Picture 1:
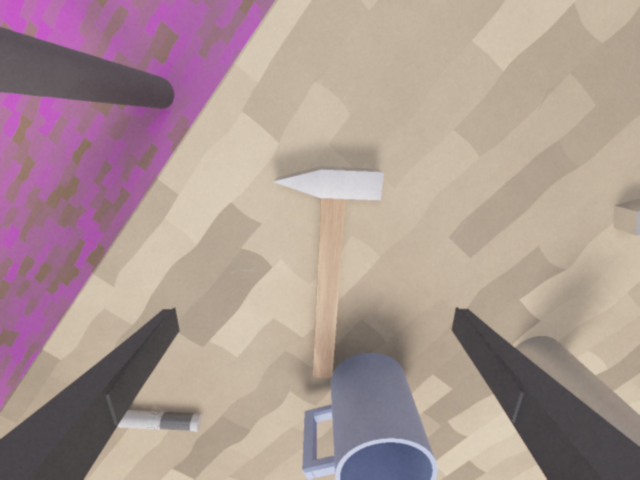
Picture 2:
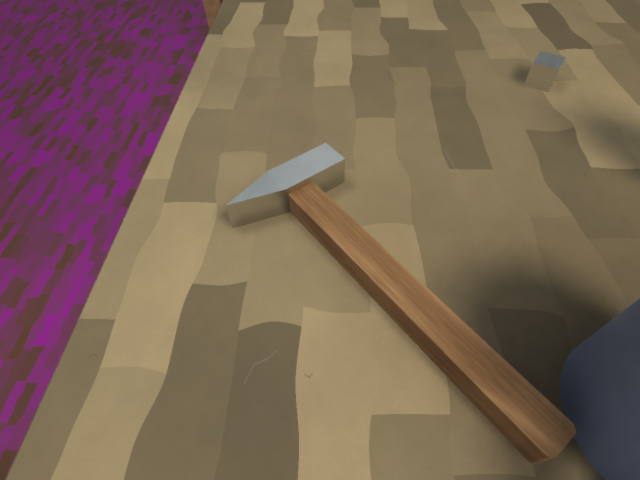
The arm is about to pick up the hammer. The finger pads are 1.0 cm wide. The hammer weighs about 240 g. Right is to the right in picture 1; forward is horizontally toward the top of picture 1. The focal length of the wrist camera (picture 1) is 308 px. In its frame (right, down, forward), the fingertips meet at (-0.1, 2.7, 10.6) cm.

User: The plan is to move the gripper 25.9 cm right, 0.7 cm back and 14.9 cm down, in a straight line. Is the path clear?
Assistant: Yes

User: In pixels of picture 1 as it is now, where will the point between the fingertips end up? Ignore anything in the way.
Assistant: (634, 216)

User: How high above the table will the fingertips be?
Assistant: 0.7 cm

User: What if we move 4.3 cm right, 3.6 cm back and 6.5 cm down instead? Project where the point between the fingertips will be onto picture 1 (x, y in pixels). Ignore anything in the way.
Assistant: (389, 305)

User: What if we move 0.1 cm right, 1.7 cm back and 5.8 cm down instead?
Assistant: (317, 282)

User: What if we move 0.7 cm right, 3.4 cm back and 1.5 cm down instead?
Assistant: (334, 364)

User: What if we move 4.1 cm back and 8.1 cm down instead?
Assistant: (316, 298)

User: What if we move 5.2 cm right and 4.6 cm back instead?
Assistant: (446, 416)

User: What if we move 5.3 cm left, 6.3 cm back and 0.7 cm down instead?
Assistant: (196, 433)

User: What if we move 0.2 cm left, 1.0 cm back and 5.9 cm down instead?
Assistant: (312, 270)
